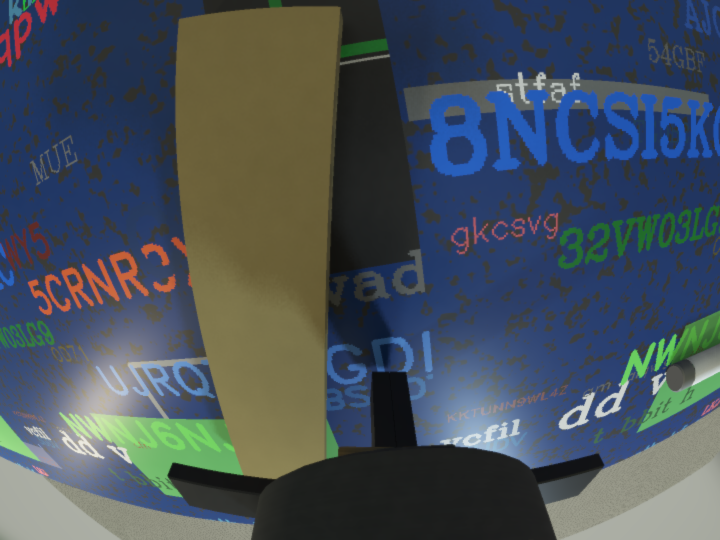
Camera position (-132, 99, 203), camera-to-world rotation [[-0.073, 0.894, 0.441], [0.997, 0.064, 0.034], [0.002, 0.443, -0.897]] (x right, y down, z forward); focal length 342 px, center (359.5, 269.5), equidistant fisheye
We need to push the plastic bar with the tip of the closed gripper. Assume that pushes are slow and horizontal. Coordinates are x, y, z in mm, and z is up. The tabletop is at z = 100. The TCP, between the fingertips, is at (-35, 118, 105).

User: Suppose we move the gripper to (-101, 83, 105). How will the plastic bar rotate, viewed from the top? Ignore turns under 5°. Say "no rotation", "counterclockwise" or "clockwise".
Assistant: counterclockwise
